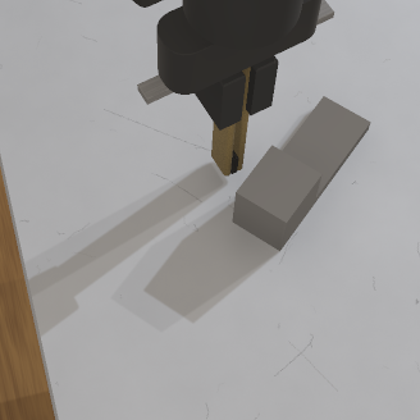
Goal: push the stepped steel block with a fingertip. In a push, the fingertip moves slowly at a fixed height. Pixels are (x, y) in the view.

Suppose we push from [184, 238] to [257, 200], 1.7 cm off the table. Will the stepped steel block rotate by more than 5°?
No
